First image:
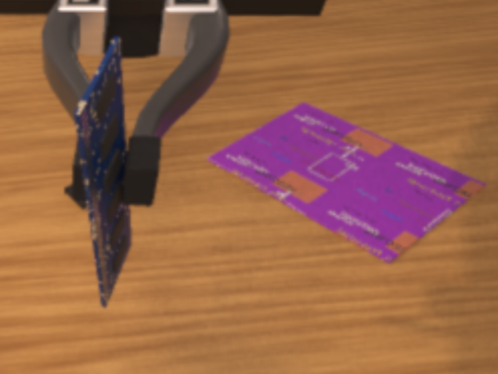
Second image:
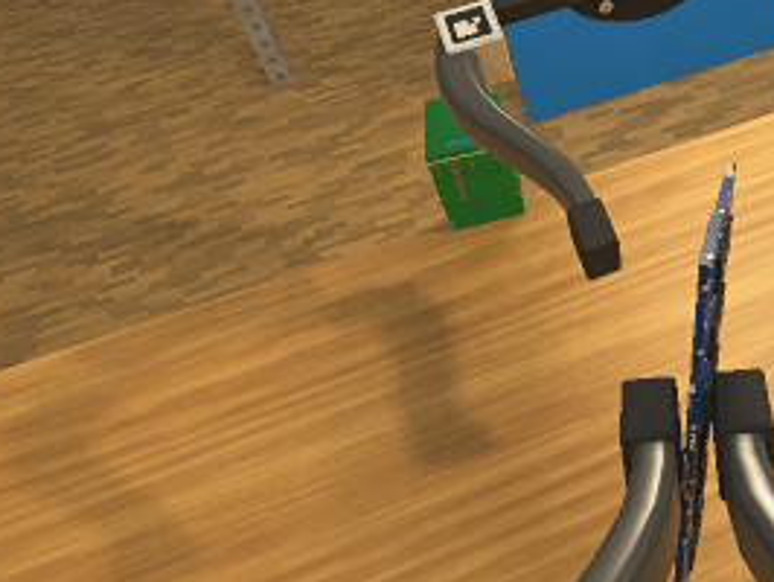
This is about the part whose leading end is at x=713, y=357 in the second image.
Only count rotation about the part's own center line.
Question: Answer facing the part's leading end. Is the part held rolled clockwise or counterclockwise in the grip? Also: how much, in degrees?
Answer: 7° counterclockwise
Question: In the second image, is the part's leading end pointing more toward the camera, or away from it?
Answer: Away
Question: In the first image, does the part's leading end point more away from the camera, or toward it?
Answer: Toward
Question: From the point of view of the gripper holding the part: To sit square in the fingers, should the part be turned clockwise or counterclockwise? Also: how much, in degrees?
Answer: 7° counterclockwise
